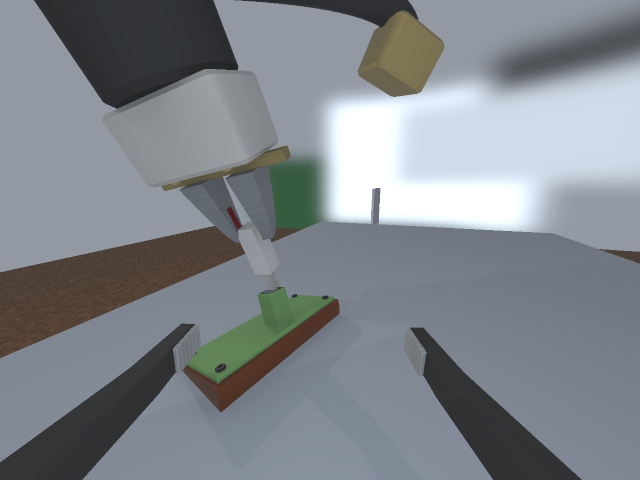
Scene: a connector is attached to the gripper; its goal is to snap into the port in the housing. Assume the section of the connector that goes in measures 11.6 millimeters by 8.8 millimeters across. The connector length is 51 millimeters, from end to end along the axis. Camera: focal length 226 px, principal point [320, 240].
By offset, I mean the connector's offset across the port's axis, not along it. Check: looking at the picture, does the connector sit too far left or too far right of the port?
Too far right

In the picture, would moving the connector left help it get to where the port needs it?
Yes

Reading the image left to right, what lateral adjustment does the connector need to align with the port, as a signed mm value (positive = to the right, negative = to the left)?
-3.5 mm

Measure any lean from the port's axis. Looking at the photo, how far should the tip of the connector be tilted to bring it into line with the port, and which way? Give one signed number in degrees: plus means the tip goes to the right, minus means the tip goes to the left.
-8.3°

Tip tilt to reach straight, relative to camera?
20.1° toward the camera.
